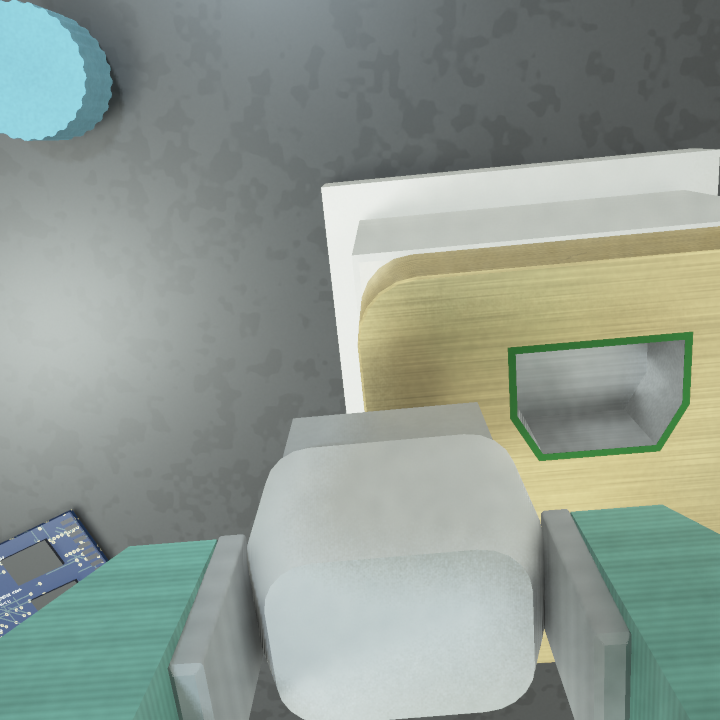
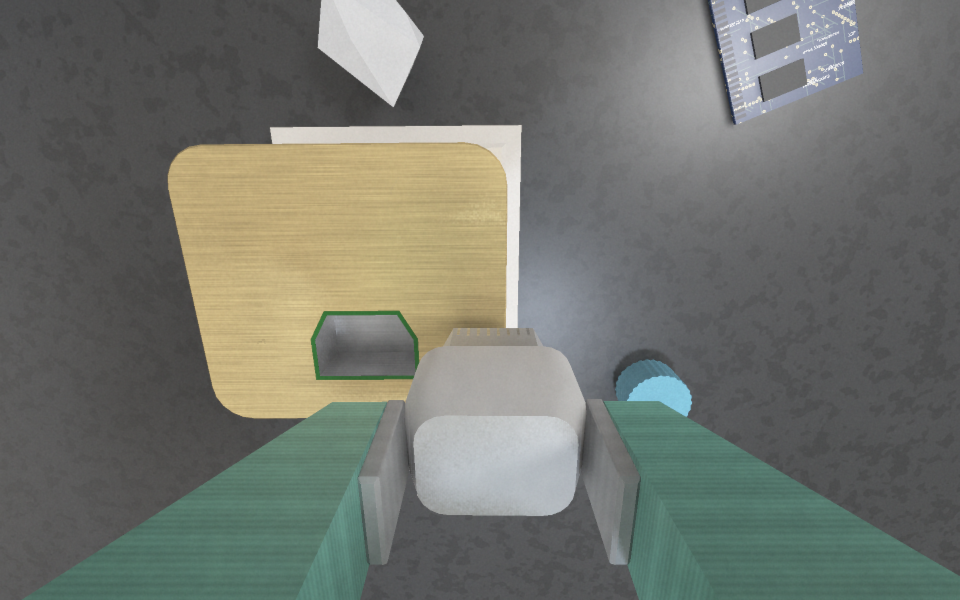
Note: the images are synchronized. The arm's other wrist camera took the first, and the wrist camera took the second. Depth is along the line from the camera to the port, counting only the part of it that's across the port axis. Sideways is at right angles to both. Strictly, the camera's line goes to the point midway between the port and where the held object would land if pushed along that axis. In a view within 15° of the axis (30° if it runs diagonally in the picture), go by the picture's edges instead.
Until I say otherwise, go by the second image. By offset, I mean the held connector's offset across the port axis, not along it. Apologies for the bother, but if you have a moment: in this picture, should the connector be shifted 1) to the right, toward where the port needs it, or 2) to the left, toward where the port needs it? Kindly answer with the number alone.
2

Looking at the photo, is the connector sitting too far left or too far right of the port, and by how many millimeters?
Too far right, 26.2 mm

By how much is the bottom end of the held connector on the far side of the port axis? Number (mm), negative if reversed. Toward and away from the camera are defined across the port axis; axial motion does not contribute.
-10.1

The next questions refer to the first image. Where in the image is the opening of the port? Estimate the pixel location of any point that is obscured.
(599, 399)

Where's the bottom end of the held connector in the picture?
(390, 464)

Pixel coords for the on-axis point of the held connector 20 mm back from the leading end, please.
(396, 562)

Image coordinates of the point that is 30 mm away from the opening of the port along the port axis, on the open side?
(698, 518)

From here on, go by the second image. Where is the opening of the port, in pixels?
(364, 346)

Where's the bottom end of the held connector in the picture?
(493, 361)

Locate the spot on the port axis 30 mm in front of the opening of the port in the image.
(313, 425)

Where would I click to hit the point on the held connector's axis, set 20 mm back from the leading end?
(494, 420)

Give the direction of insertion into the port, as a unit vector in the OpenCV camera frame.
[0.01, -0.31, 0.95]

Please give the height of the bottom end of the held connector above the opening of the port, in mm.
11.1

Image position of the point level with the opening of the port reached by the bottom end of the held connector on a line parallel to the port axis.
(492, 339)

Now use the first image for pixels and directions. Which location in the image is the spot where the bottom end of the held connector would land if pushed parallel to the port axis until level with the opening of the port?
(388, 427)
